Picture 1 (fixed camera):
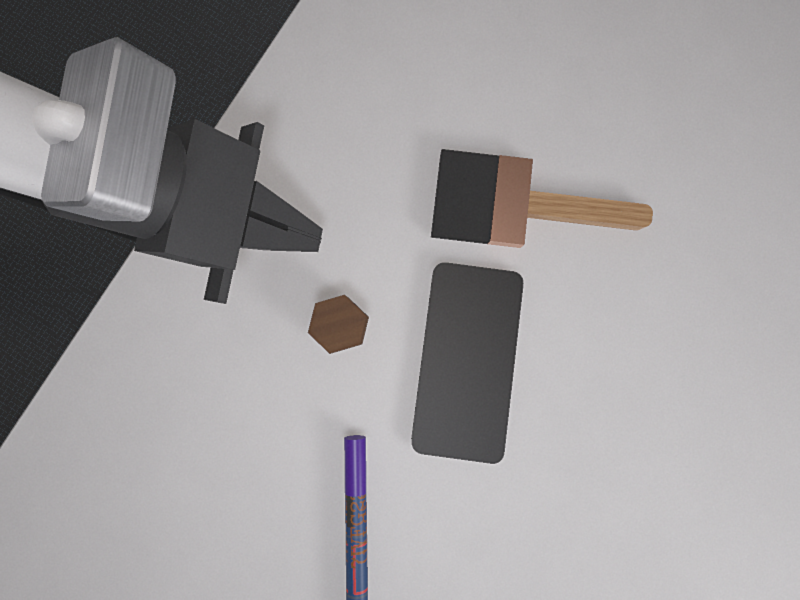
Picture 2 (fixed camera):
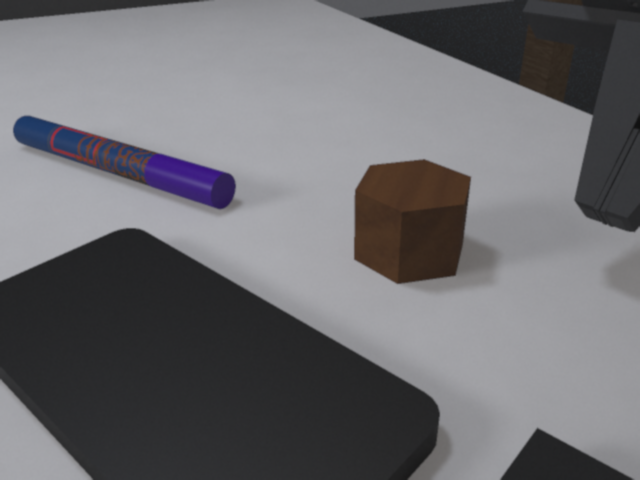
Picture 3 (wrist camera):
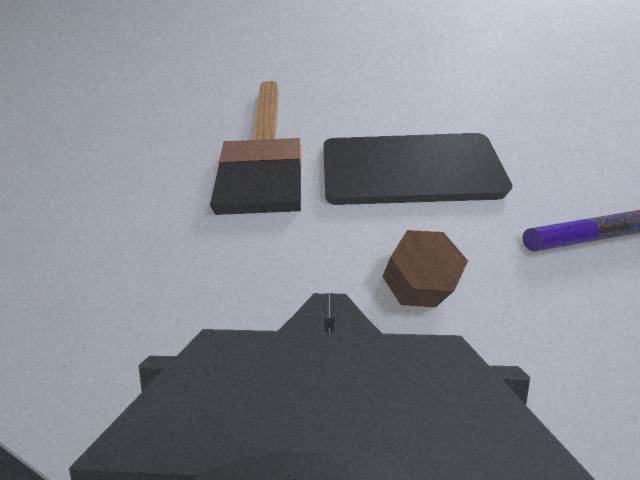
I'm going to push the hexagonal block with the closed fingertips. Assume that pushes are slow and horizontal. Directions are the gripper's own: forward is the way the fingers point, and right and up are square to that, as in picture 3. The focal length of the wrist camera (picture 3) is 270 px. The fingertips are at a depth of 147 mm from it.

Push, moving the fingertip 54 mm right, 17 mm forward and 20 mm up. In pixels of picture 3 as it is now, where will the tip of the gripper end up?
(422, 264)

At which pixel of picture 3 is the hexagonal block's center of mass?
(421, 269)

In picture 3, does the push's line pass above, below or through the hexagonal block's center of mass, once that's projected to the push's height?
Through it

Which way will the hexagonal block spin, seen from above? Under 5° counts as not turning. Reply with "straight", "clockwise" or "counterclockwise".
straight

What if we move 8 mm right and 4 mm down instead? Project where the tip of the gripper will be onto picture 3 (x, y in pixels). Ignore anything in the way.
(344, 314)

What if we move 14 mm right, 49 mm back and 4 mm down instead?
(367, 373)
